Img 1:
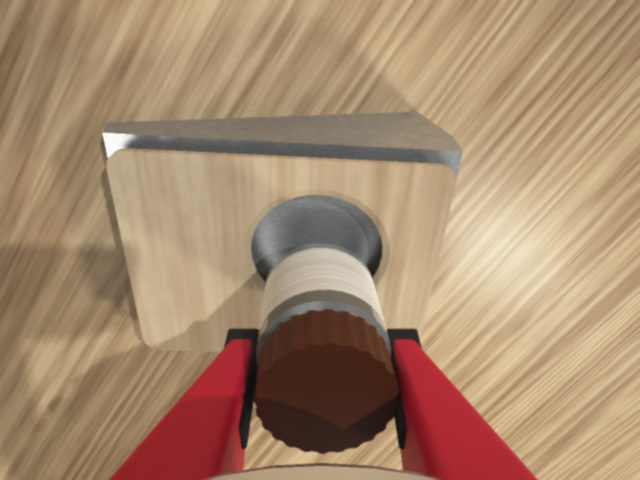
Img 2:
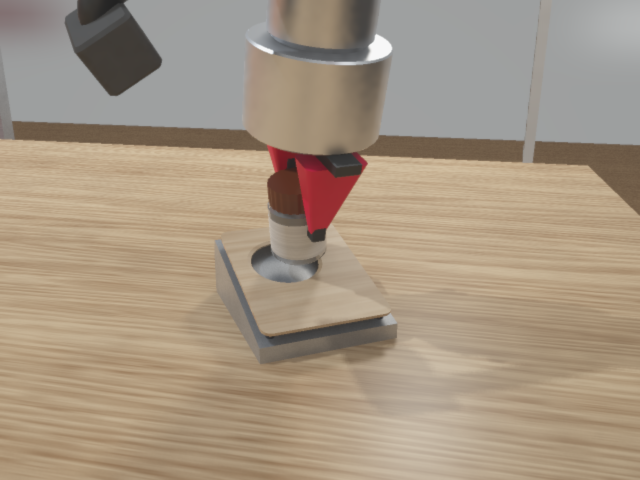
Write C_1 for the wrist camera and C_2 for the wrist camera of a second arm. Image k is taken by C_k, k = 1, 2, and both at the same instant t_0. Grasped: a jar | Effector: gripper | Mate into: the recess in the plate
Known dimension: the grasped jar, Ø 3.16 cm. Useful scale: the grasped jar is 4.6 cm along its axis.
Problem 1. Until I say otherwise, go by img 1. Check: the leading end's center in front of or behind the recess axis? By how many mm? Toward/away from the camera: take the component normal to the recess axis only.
behind, 8.7 mm

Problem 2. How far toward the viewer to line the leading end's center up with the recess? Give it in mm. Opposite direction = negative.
8.7

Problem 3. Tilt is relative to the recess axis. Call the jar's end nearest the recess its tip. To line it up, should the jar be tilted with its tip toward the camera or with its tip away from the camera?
Tilt it 8° with its tip toward the camera.

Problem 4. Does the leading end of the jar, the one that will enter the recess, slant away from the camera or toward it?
away

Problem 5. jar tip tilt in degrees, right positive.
-2

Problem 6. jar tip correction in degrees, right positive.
2

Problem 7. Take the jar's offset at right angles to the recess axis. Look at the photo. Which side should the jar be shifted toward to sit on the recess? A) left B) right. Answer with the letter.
A

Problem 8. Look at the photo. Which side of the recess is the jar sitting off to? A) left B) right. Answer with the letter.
B
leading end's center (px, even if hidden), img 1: [319, 288]
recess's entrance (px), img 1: [316, 255]
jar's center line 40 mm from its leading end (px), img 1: [325, 383]
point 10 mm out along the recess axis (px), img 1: [316, 275]
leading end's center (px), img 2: [299, 250]
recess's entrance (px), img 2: [285, 260]
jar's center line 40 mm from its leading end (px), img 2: [295, 189]
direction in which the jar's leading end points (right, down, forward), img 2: [0.03, 0.83, 0.56]
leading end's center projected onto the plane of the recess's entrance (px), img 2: [298, 257]
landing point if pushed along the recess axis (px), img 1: [319, 279]
